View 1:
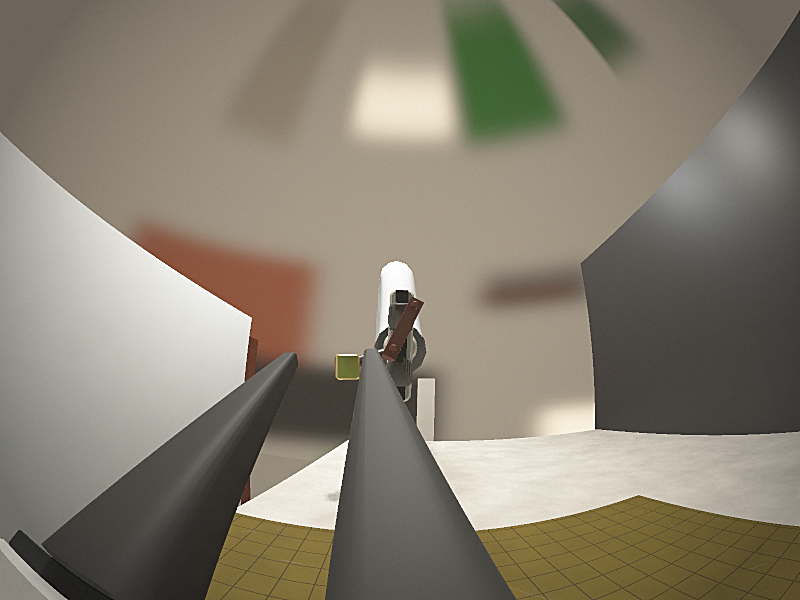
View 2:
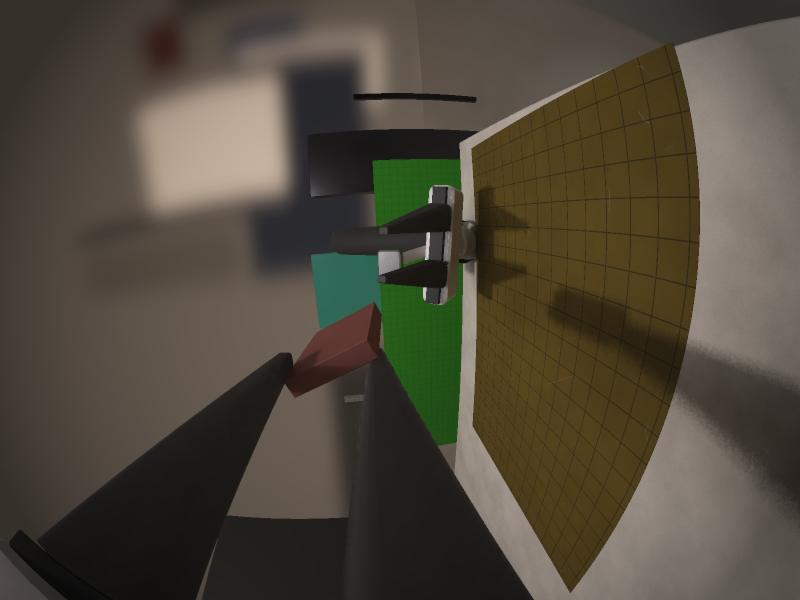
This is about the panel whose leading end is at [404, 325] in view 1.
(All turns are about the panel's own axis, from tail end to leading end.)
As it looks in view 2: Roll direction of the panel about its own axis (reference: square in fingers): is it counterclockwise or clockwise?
counterclockwise
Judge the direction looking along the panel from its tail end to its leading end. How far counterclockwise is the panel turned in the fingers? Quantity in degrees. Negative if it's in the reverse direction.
24.4
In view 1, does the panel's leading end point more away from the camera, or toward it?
toward
